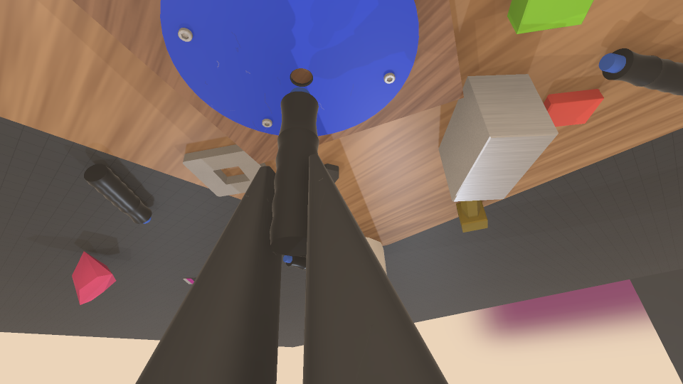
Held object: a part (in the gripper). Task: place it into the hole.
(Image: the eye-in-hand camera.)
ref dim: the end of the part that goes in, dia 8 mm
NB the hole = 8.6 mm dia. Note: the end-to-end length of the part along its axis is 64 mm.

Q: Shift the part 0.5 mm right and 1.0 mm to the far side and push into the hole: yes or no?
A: No. Tilt the part's back end 3° to the far side, pivoting on its tip. Then make that move, and guide it straight in.
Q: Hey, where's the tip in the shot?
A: (300,95)
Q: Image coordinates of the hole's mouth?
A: (301,77)
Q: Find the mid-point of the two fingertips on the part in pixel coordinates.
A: (296,170)
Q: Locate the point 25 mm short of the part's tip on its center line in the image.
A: (298,142)
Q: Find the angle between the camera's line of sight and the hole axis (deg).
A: 40
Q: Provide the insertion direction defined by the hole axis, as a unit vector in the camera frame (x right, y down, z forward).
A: [-0.06, -0.85, 0.52]
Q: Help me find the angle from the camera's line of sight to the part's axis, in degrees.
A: 40
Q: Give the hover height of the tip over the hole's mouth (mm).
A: 11.1
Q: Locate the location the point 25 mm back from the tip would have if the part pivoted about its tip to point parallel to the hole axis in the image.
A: (299,145)
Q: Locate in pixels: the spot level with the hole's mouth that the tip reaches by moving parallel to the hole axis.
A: (300,75)
